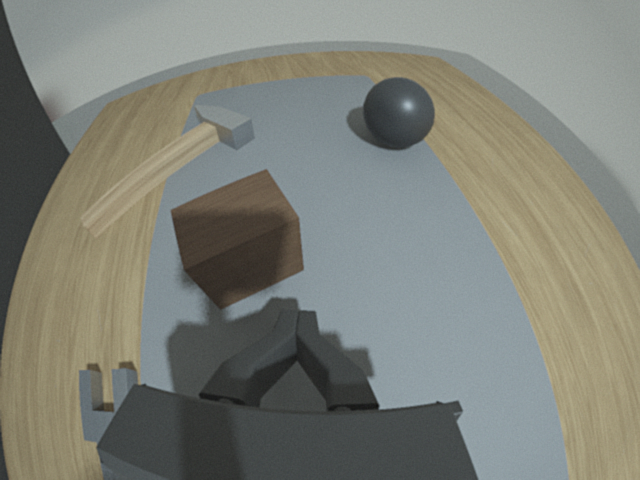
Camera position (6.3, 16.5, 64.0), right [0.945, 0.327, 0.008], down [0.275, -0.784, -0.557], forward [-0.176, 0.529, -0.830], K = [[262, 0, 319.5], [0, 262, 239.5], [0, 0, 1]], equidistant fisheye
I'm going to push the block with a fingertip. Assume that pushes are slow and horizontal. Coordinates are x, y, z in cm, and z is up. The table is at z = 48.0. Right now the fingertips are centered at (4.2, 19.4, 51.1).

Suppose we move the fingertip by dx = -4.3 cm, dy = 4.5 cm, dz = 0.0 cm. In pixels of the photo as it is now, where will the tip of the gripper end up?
(260, 233)

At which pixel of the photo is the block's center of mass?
(240, 242)

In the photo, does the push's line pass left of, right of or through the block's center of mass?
Right of it

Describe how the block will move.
It slides, and turns counterclockwise by about 30° (seen from above).

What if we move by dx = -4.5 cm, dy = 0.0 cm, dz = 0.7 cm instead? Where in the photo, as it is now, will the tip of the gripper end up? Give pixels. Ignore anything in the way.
(218, 290)

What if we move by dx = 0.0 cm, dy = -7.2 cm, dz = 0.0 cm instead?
(245, 456)

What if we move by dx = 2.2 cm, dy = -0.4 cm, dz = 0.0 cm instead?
(337, 347)

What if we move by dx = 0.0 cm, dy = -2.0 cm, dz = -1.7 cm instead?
(288, 366)

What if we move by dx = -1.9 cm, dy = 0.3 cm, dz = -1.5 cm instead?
(271, 316)
